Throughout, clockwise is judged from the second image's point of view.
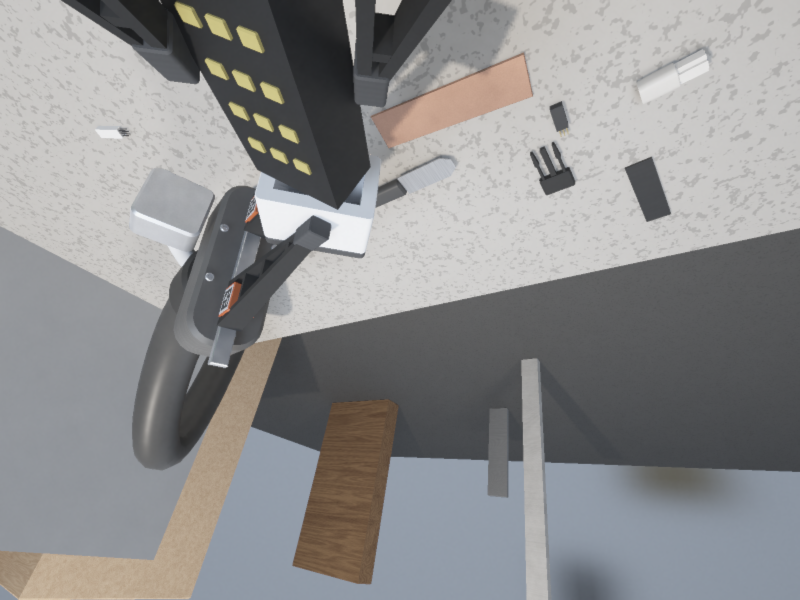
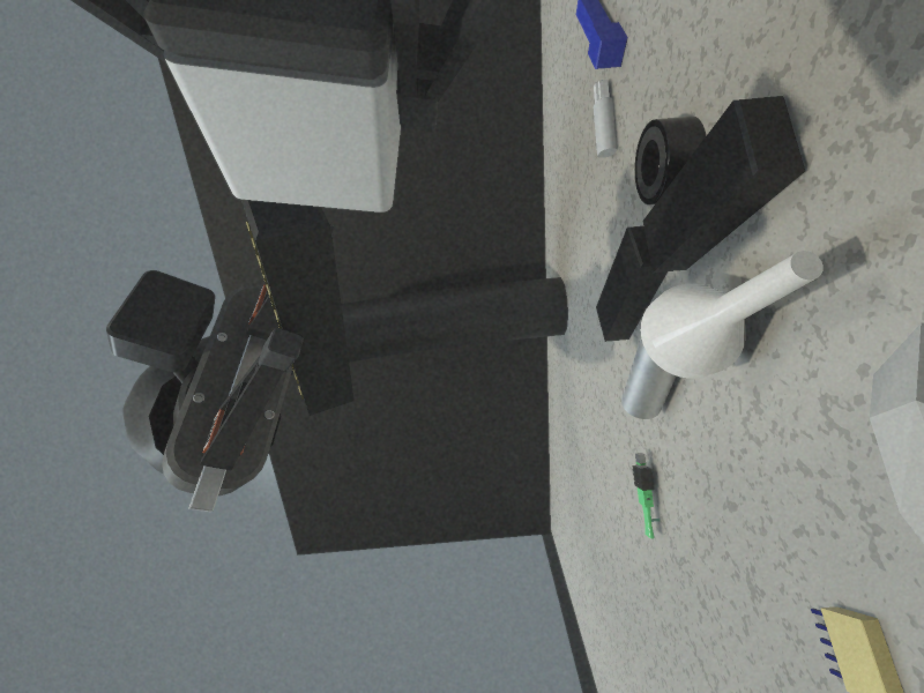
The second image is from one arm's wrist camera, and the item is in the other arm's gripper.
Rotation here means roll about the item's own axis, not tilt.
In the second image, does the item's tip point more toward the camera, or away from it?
toward
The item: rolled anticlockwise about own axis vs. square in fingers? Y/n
yes
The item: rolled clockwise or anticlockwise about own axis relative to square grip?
anticlockwise
